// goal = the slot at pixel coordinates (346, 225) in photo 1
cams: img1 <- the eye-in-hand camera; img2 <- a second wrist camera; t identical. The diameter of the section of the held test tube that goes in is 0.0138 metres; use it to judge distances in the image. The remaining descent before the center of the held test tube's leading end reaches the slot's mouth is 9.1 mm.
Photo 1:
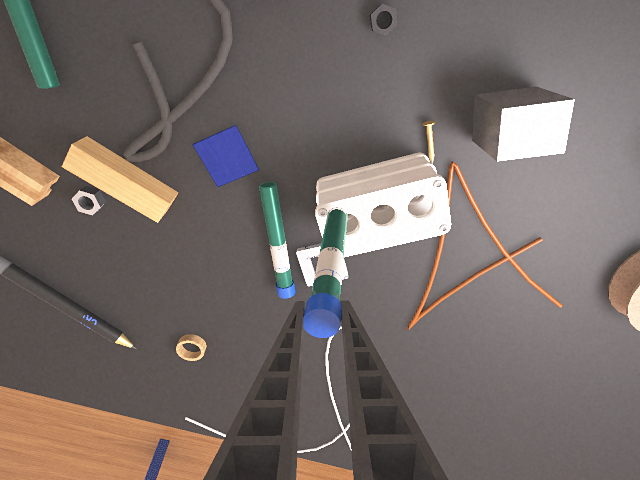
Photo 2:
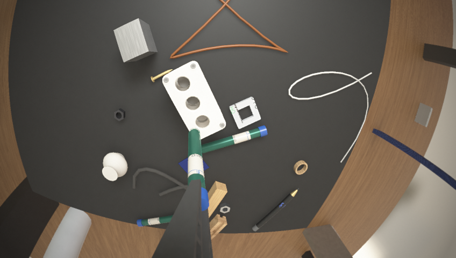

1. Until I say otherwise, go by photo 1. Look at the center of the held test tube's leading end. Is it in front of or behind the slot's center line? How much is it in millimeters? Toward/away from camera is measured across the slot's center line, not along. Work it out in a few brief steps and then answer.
Photo 1: leading end at (337, 215), slot at (346, 225)
Photo 2: leading end at (194, 132), slot at (202, 122)
Let g be the gap along the axis, d the offset away from photo 1's camera, and s the offset to the right in photo 1
s ≈ -5.5 mm
In photo 1 it looks -6.8 mm out along the axis: 0.47 g + 0.88 d + 0.02 s = -6.8
In photo 2 it looks -10.9 mm across the axis (right is positive): 0.97 d - 0.23 s = -10.9
Solving: g = 9.2 mm, d = -12.5 mm
=> In front, 12.5 mm

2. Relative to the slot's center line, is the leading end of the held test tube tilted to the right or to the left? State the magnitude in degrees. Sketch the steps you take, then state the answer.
Leading end at (337, 215)
50 mm back along its center line: (331, 255)
If it were straight, that would be at (340, 255)
The difference has a component of 9.0 px to the left
At about 1.79 px/mm, that's 9.0 / 1.79 = 5.0 mm
Its back end leans asin(5.0 / 50) = 6° that way, so its leading end points to the right
=> Right, 6°

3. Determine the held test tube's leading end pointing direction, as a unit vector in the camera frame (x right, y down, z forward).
[0.10, -0.49, 0.87]

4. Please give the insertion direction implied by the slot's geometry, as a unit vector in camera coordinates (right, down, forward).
[0.00, -0.50, 0.87]

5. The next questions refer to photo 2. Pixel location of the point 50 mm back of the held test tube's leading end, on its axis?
(195, 158)

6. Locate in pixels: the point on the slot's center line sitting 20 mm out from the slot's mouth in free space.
(203, 128)

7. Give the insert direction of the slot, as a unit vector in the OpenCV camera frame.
[-0.16, -0.38, 0.91]

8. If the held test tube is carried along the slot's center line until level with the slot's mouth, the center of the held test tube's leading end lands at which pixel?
(194, 129)

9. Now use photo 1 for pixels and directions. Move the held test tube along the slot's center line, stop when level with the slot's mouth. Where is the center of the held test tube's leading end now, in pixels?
(336, 210)
